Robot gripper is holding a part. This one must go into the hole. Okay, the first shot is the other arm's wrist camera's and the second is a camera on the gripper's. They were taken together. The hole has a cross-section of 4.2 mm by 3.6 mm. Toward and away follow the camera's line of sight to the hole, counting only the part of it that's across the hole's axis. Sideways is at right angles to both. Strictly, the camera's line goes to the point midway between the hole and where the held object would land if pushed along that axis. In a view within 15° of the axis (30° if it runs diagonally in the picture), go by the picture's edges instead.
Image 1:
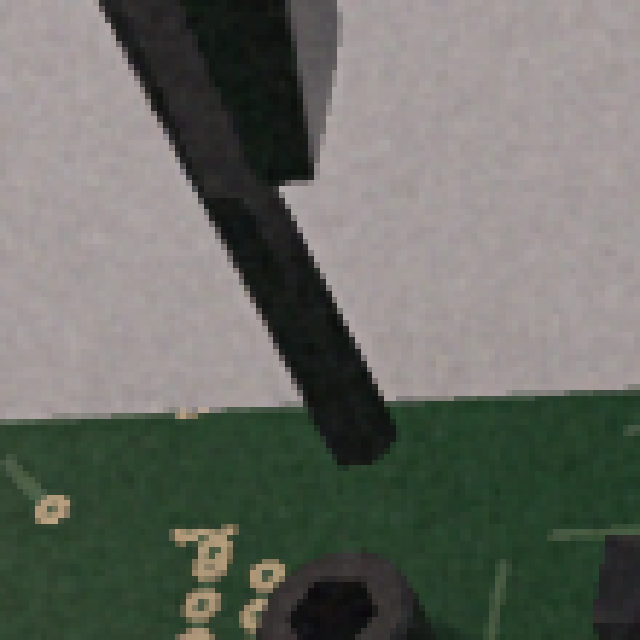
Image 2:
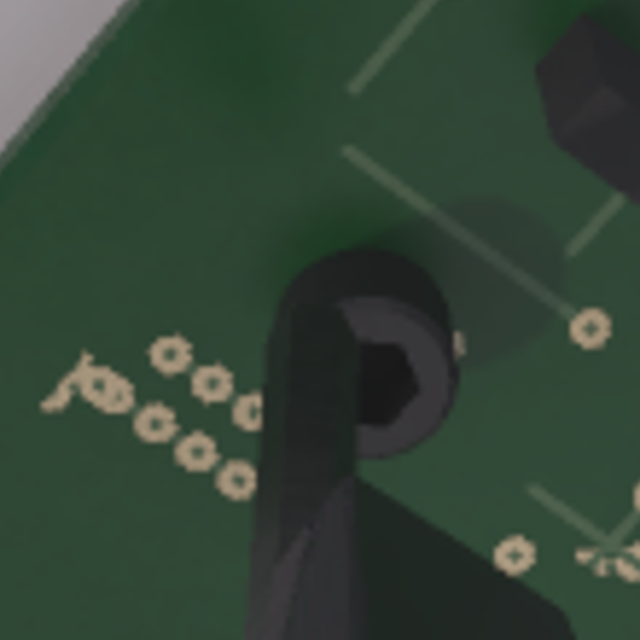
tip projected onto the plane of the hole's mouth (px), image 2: [307, 267]
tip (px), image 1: [363, 441]
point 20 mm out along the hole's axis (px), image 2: [397, 630]
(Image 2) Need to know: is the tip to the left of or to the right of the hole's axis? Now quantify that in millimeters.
left, 1.9 mm
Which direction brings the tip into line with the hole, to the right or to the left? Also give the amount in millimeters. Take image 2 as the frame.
right, 1.9 mm
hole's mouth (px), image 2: [368, 383]
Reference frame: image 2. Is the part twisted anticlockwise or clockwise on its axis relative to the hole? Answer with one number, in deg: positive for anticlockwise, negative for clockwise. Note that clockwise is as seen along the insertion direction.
5
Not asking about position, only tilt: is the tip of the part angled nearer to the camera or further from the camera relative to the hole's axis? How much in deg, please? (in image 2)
further, 1°
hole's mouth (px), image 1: [332, 614]
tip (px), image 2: [313, 337]
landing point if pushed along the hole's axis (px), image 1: [403, 516]
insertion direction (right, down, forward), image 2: [-0.10, -0.44, 0.89]
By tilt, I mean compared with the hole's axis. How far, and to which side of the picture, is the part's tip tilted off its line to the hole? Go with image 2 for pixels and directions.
3° to the right
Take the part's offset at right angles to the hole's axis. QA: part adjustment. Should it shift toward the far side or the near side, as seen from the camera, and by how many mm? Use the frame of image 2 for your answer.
Far side, 5.2 mm
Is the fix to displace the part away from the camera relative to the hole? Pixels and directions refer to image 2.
Yes
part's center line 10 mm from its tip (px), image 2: [307, 453]
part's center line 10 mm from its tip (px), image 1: [295, 306]
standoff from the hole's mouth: 6.4 mm
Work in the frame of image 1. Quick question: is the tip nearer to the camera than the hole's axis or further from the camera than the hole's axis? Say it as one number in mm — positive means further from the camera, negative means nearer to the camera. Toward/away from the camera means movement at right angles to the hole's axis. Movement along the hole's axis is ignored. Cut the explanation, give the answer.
2.9
